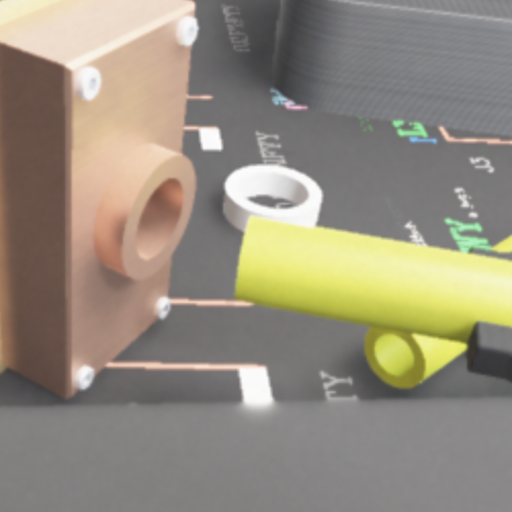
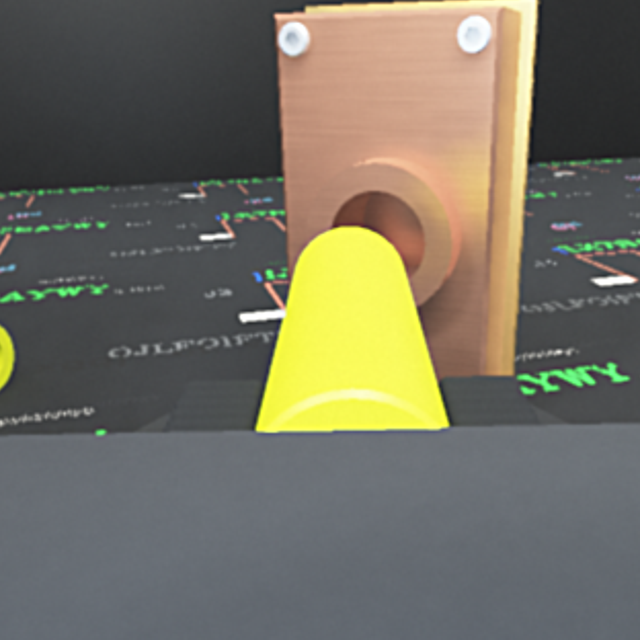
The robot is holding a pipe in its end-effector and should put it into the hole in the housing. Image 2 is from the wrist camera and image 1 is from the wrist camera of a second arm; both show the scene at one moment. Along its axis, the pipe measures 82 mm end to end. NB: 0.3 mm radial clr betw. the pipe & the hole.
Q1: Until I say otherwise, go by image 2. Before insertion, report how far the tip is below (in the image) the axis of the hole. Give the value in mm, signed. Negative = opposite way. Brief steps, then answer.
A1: Tip at (349, 283), hole at (376, 241)
Gap along the axis ≈ 24.5 mm
Pushed straight in, it lands at (387, 256)
Its miss has a component of 13.9 px toward the bottom of the picture
Scale that way ≈ 4.33 px/mm
Offset = 13.9 / 4.33 = 3.2 mm
Answer: 3.2
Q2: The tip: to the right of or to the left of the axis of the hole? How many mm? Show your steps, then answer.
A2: Tip at (349, 283), hole at (376, 241)
Gap along the axis ≈ 24.5 mm
Pushed straight in, it lands at (387, 256)
Its miss has a component of 10.6 px to the right
Scale that way ≈ 4.18 px/mm
Offset = 10.6 / 4.18 = 2.5 mm
Answer: 2.5 mm right
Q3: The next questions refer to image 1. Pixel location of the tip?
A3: (243, 258)
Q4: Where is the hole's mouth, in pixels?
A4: (160, 218)
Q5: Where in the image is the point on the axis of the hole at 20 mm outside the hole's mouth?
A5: (224, 246)
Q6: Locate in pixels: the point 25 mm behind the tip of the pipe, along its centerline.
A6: (338, 276)
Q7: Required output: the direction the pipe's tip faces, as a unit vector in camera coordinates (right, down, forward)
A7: [-0.97, -0.19, 0.12]
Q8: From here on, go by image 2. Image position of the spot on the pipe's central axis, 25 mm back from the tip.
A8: (350, 321)
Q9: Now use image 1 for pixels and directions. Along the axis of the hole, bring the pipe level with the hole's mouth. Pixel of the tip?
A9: (164, 225)
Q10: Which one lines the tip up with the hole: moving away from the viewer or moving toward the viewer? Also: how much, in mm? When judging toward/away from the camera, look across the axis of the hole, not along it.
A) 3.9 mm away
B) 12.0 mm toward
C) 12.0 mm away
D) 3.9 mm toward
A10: D
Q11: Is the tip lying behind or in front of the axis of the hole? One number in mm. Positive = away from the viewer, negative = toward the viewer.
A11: 3.9
